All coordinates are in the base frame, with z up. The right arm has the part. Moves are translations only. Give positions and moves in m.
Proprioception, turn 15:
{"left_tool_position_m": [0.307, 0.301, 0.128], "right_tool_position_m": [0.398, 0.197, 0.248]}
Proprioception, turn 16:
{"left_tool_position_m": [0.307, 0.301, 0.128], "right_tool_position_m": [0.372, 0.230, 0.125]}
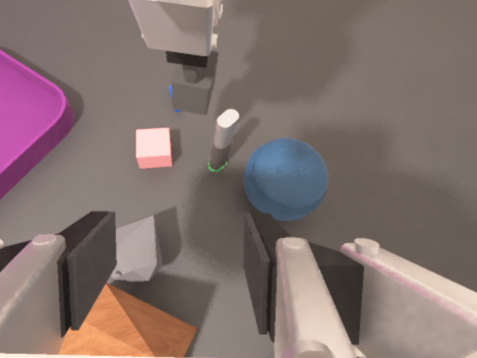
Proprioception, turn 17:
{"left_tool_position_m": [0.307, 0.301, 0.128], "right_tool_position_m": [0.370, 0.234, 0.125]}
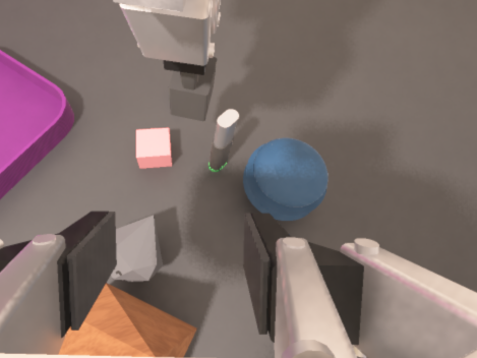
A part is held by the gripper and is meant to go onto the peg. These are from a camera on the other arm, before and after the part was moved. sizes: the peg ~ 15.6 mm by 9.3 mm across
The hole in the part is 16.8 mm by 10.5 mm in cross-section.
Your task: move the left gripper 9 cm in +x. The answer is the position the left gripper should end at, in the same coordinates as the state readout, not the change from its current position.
[0.397, 0.301, 0.128]
